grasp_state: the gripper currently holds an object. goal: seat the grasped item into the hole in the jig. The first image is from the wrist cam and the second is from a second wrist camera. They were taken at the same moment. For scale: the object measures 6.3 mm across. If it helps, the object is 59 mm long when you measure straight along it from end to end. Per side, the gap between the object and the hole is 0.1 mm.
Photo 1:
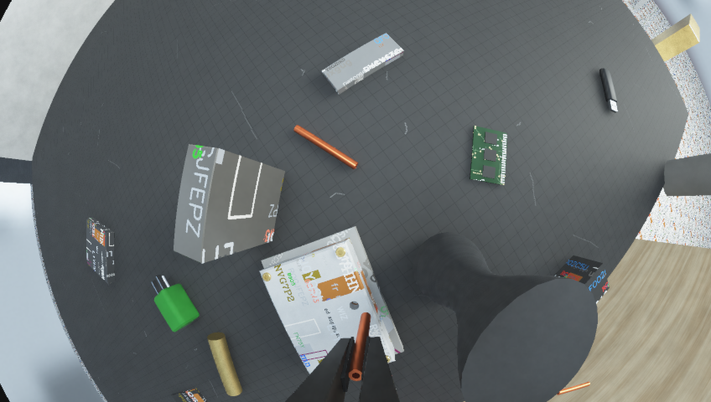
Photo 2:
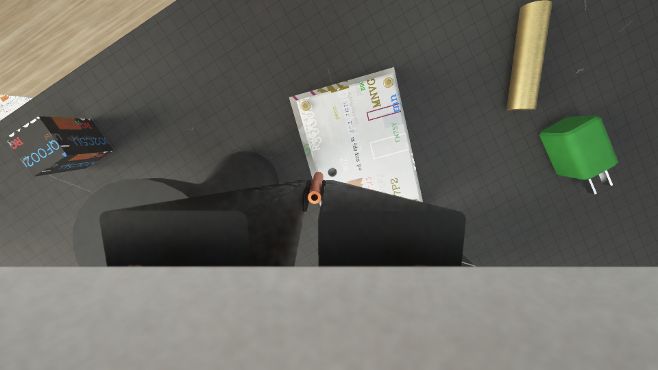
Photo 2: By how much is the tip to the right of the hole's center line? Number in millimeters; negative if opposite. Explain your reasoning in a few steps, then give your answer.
Tip at [318, 176], hole at [332, 172]
Gap along the axis ≈ 19.0 mm
Pushed straight in, it lands at [319, 172]
Its miss has a component of 12.9 px left
Scale that way ≈ 1.38 px/mm
Offset = 12.9 / 1.38 = 9.3 mm
Answer: -9.3
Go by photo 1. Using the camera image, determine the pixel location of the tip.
[365, 316]
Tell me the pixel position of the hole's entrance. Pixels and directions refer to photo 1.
[354, 305]
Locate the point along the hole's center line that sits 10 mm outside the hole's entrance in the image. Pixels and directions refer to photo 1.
[352, 311]
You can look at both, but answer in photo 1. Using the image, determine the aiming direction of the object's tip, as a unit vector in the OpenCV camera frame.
[0.08, 0.01, 1.00]
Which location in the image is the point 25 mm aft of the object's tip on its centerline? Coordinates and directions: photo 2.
[317, 183]
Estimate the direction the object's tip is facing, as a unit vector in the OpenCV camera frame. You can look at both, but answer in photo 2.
[0.00, -0.19, 0.98]
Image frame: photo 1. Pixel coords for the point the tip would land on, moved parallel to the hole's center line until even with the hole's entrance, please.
[367, 305]
